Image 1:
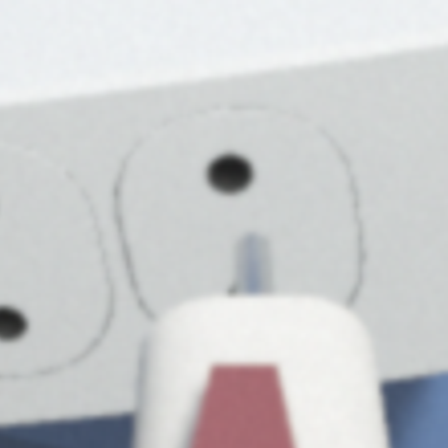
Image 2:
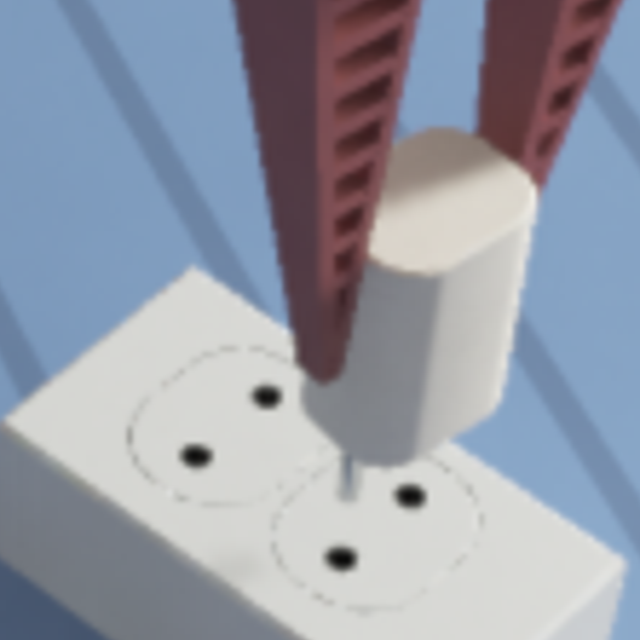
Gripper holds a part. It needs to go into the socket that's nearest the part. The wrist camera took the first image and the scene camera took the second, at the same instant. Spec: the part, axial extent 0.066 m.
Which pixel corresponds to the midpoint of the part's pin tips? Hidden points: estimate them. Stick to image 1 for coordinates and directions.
[252, 312]

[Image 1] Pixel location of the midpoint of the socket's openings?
[240, 236]

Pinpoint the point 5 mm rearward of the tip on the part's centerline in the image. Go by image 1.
[253, 336]

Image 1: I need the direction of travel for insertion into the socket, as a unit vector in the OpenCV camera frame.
[-0.02, -0.34, 0.94]

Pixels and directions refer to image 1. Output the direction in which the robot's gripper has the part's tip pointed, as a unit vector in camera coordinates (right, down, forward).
[-0.02, -0.33, 0.94]

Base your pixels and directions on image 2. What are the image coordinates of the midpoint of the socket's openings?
[376, 527]

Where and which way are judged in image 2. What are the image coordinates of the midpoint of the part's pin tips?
[389, 469]

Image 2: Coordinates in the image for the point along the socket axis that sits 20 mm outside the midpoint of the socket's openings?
[386, 453]

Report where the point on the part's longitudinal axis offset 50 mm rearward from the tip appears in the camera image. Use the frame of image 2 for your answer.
[419, 267]

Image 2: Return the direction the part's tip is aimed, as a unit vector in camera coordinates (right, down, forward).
[-0.06, 0.62, 0.78]

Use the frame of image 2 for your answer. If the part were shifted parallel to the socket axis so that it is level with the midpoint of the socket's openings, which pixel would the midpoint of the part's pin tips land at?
[380, 530]

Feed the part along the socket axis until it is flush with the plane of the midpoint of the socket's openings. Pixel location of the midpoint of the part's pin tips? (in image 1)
[249, 235]

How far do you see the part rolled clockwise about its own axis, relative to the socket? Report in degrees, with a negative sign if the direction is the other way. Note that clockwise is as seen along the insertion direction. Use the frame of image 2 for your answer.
8

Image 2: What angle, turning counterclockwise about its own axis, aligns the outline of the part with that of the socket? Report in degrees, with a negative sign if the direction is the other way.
8
